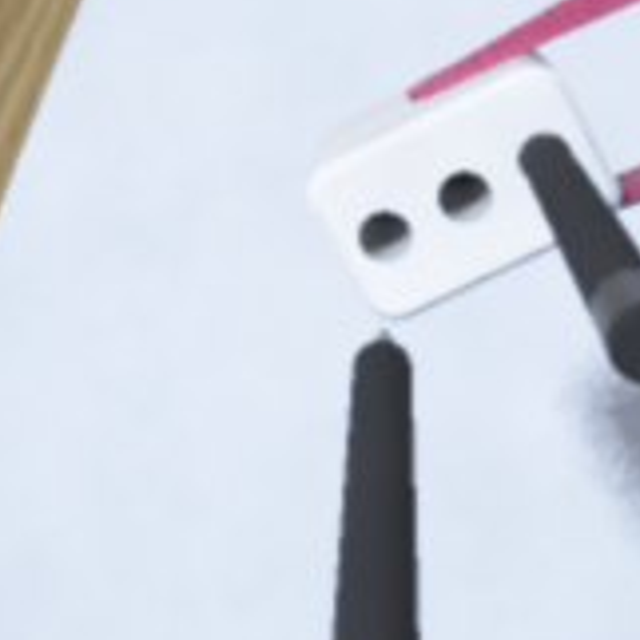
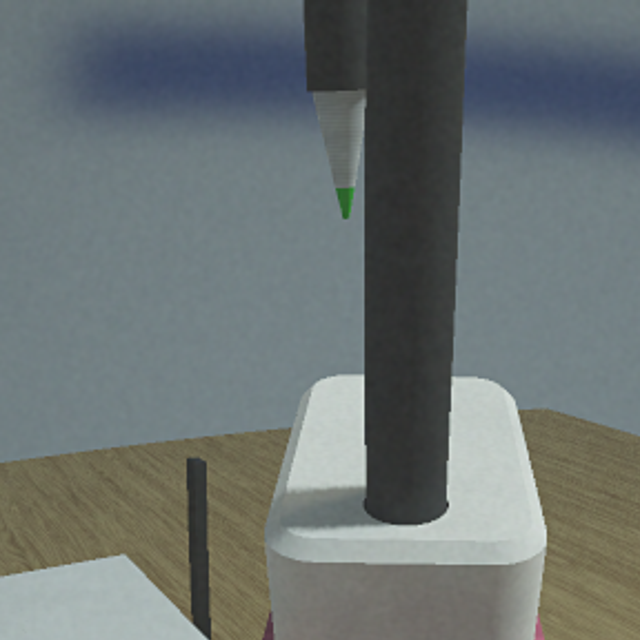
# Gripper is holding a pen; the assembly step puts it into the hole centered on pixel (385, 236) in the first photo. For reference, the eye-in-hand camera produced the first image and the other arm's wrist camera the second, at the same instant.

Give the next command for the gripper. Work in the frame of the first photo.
Swing the pen's rear end 3° toward the top of the picture, pivoting on its leading end. Shift the pen 9.4 mm toward the top of the picture. Then slide it straight in.
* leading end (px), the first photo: (383, 330)
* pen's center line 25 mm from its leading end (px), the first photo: (381, 388)
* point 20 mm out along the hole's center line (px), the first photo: (384, 264)
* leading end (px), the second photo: (346, 218)
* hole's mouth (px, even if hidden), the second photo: (407, 395)
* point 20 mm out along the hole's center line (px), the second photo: (410, 249)
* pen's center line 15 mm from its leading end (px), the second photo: (341, 103)
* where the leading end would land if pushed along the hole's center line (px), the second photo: (347, 381)
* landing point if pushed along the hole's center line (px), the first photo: (384, 292)
